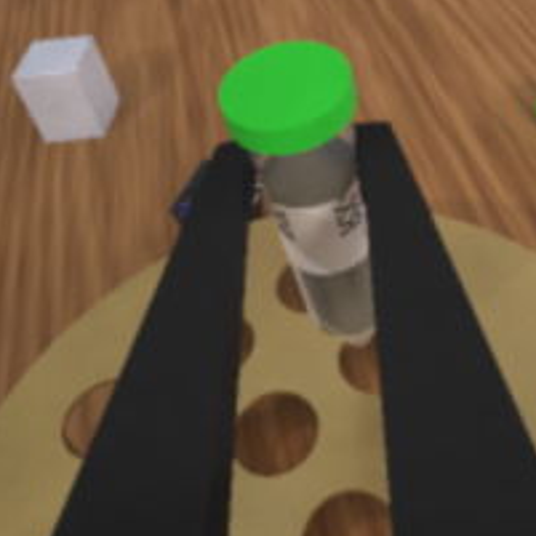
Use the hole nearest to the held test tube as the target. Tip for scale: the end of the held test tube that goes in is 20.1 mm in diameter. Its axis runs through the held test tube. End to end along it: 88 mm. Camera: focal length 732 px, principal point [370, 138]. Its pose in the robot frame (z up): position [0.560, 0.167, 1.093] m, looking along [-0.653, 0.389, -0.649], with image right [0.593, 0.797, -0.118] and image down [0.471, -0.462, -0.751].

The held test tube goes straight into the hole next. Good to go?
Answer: Not yet. Tilt the held test tube's back end 2° right and 4° to the far side, pivoting on its lower end. Move the held test tube 4.0 mm right and 3.0 mm to the far side. Then push it straight in.
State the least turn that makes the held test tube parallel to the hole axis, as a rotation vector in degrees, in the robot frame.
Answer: [-3, -2, 0]
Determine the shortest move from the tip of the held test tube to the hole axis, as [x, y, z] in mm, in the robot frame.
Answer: [-0.9, 4.9, 0.0]
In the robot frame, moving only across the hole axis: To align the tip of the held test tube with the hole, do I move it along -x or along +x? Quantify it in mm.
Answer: -x, 0.9 mm
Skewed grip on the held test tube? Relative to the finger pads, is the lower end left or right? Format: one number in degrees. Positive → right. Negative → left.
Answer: 2
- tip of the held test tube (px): [360, 337]
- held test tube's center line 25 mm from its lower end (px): [343, 283]
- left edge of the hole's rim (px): [338, 365]
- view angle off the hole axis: 33°
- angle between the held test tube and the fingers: 86°
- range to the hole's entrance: 21.2 cm
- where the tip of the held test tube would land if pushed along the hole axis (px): [366, 368]
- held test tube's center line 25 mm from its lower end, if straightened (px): [346, 277]
